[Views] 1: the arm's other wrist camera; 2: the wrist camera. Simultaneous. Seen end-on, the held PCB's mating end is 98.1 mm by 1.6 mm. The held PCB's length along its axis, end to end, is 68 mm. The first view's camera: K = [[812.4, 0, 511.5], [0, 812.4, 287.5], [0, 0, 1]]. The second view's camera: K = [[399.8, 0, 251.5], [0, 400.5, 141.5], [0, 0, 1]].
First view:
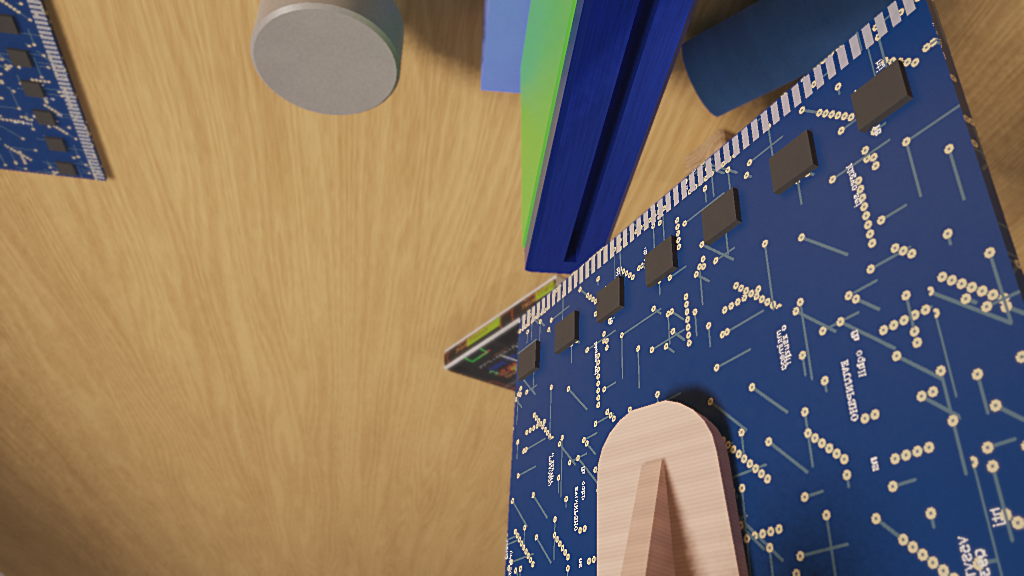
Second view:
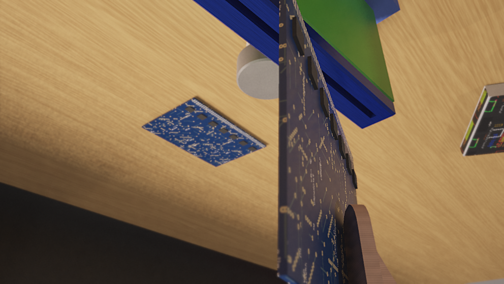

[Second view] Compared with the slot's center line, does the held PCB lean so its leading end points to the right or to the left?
right
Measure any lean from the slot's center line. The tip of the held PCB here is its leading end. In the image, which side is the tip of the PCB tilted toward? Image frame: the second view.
Right
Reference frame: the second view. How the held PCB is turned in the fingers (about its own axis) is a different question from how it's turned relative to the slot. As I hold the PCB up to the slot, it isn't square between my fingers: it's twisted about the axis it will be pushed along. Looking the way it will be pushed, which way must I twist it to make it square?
Clockwise
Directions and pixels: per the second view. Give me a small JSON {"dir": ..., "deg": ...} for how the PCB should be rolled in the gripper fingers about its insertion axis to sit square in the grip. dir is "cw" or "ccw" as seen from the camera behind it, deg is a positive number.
{"dir": "cw", "deg": 21}
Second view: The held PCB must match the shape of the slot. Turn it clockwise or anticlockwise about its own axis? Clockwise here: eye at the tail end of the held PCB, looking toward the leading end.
anticlockwise
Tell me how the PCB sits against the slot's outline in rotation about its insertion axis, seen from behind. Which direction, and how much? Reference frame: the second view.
Clockwise, 23 degrees
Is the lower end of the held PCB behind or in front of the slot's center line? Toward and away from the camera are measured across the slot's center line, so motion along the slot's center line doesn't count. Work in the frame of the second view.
in front
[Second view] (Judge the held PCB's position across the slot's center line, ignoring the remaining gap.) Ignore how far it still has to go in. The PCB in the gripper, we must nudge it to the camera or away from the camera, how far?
Away from the camera, 3.6 mm.
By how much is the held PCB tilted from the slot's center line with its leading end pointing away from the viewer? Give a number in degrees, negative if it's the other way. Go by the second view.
-2
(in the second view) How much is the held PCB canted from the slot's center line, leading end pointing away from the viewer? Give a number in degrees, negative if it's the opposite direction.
-2
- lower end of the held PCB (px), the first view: [667, 196]
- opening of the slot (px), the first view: [616, 107]
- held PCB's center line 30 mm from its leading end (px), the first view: [677, 358]
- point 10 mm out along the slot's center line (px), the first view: [620, 151]
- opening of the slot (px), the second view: [304, 60]
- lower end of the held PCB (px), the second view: [327, 92]
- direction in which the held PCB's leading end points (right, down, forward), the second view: [0.04, -0.87, 0.49]
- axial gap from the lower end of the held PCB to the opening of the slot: 18.8 mm
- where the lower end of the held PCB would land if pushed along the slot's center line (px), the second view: [321, 51]
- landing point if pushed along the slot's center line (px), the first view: [656, 112]
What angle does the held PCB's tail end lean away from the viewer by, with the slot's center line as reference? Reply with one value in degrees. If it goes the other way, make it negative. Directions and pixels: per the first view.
-1
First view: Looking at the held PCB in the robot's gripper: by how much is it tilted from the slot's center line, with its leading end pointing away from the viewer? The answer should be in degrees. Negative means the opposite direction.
+1
